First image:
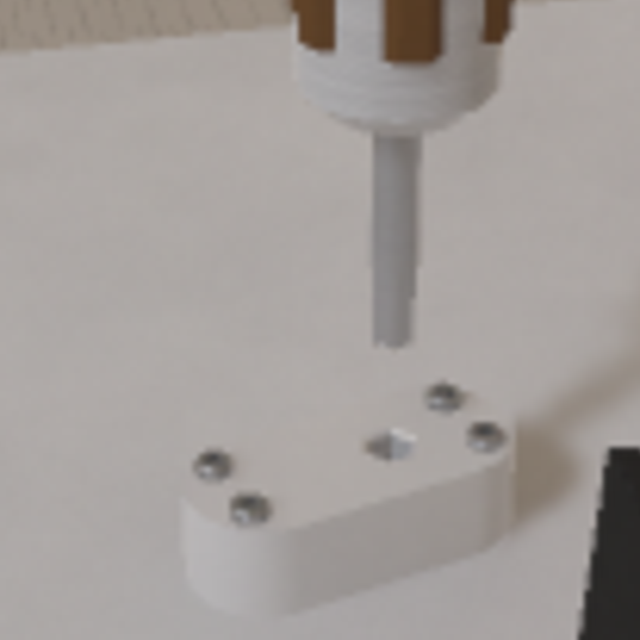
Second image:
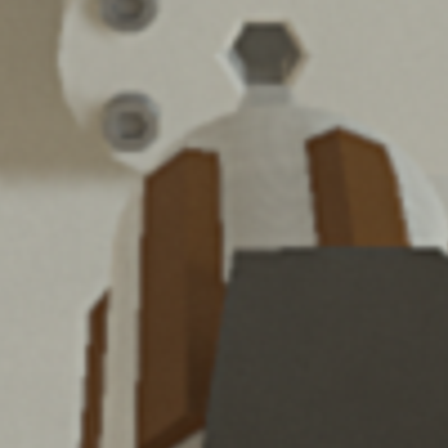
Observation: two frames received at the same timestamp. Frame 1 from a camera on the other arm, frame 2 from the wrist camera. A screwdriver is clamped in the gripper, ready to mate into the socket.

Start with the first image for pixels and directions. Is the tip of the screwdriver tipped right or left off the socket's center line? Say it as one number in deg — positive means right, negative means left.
0
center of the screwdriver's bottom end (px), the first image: (393, 339)
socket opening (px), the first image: (390, 444)
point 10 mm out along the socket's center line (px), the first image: (392, 374)
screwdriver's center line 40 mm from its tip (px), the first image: (398, 20)
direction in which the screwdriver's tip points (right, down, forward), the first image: [0.05, 0.87, 0.49]
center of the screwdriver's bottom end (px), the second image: (269, 114)
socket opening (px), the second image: (264, 57)
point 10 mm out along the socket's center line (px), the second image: (267, 95)
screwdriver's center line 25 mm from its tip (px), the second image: (278, 227)
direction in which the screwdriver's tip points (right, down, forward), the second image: [-0.01, -0.40, 0.91]
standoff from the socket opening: 15.0 mm
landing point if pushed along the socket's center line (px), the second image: (264, 56)
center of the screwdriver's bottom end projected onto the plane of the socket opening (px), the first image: (391, 444)
